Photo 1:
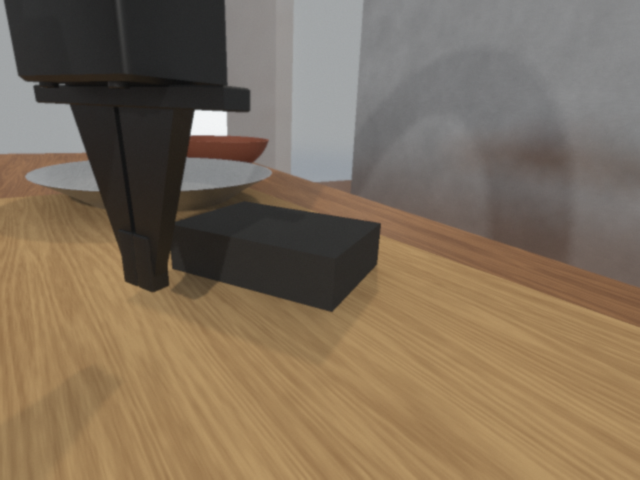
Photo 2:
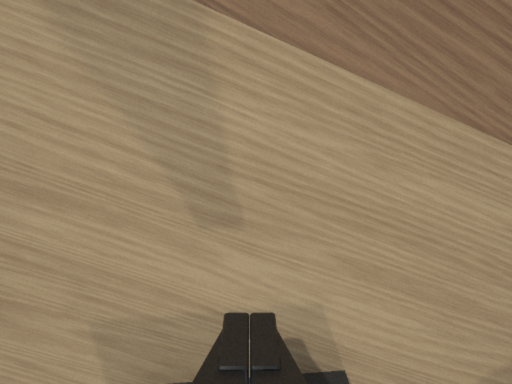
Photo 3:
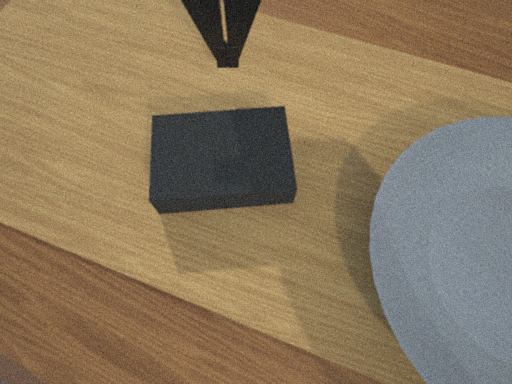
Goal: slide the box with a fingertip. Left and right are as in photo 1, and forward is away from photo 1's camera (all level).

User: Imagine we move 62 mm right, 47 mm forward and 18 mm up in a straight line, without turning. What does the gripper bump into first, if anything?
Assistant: Nothing
